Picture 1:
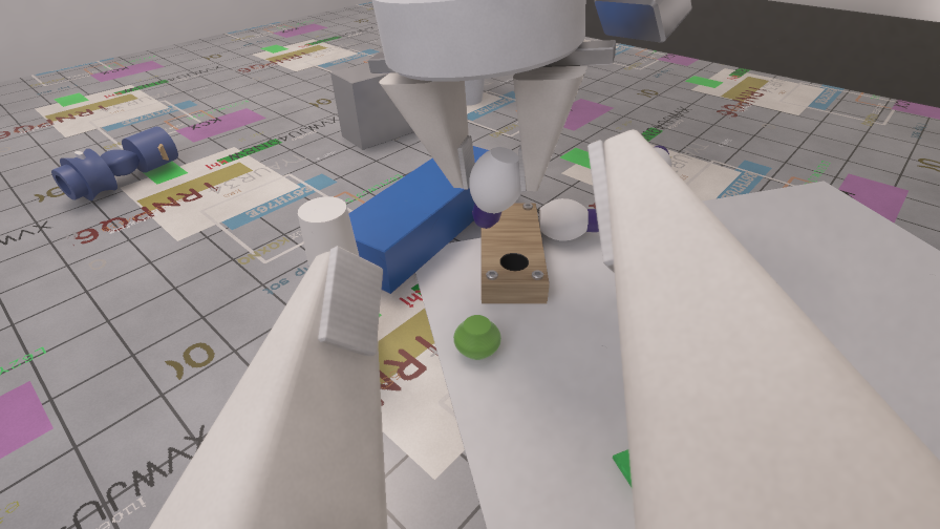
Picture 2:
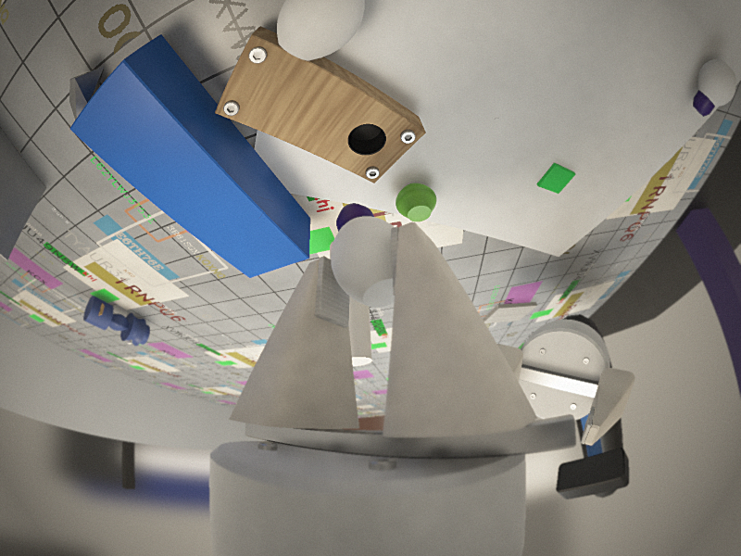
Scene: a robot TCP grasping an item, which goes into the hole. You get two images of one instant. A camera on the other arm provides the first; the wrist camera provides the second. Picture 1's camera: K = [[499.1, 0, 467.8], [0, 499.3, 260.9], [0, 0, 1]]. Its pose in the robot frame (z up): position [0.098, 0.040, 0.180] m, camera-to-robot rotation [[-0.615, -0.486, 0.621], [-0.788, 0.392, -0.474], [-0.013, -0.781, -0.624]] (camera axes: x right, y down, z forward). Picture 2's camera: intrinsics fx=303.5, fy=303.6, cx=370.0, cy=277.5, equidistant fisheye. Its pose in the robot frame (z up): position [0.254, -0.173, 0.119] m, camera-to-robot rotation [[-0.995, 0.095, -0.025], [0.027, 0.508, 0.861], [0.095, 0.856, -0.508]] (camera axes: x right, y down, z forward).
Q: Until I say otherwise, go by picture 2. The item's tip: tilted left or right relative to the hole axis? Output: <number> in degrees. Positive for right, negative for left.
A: -12

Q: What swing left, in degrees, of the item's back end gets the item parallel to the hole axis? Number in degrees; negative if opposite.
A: 12

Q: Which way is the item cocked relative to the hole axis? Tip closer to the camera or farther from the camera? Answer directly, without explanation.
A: farther

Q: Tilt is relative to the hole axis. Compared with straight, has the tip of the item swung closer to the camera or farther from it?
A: farther

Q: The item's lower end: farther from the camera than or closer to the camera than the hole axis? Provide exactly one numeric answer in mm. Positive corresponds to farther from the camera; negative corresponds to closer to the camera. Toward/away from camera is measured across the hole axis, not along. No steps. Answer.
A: 13.9

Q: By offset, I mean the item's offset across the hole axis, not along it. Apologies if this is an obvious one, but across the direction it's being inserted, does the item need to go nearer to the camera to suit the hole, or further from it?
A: nearer

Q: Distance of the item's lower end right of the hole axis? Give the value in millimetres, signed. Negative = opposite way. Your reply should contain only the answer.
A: -8.9

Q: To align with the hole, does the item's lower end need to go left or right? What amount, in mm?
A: right, 8.9 mm
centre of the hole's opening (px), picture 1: (514, 261)
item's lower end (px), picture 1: (483, 222)
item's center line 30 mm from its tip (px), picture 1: (499, 171)
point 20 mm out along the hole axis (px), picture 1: (516, 230)
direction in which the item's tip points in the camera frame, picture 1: [-0.22, 0.72, 0.66]
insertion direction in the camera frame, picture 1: [0.01, 0.78, 0.62]
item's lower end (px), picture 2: (351, 213)
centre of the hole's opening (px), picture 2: (367, 140)
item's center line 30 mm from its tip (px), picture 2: (375, 271)
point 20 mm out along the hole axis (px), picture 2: (371, 170)
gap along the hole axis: 26.7 mm
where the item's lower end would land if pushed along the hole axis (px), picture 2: (348, 168)
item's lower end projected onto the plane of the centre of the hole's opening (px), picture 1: (483, 264)
